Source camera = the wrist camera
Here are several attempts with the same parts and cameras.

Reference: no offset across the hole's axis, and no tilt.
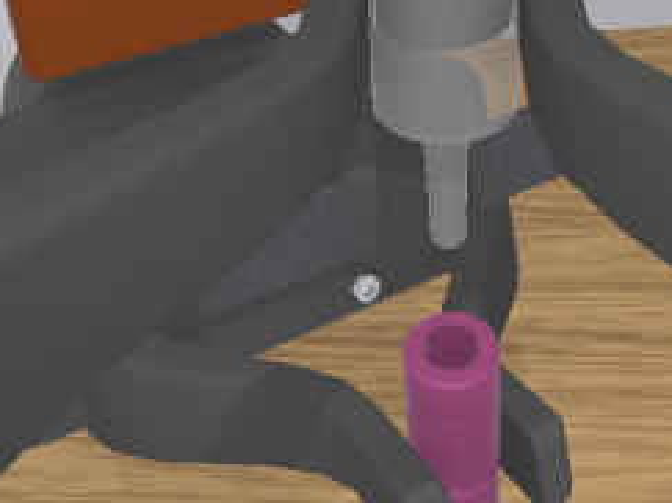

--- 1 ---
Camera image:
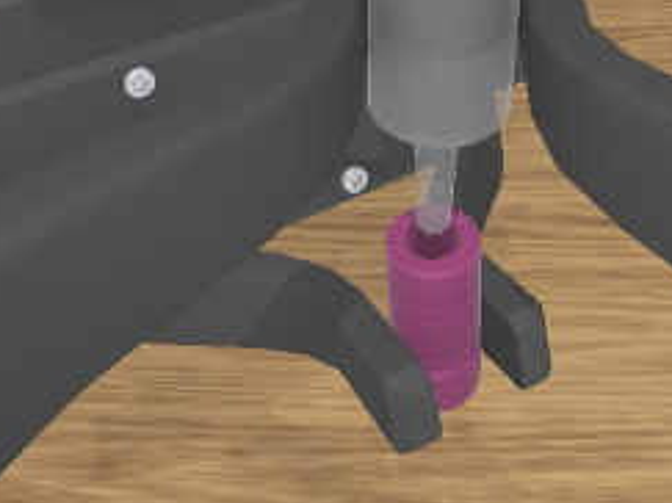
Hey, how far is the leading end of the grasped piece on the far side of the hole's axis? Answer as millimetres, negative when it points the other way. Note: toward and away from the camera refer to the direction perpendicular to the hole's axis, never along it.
-2.2
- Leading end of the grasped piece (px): [432, 221]
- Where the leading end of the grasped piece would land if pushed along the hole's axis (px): [433, 252]

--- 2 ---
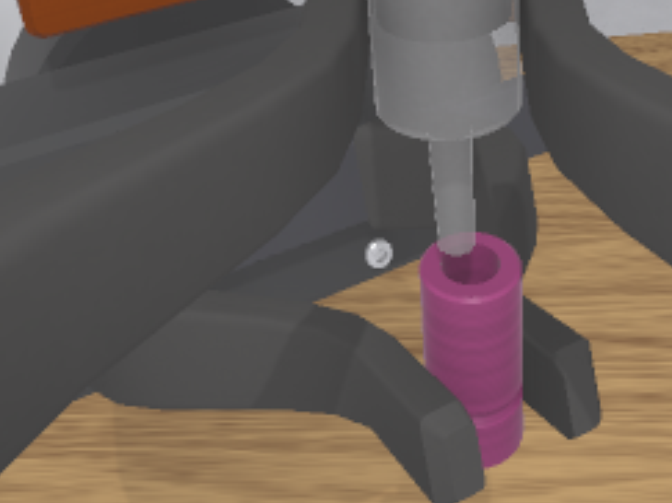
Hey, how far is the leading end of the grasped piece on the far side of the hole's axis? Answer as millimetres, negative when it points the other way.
-0.4
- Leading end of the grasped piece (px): [456, 244]
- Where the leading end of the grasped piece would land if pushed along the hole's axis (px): [457, 266]
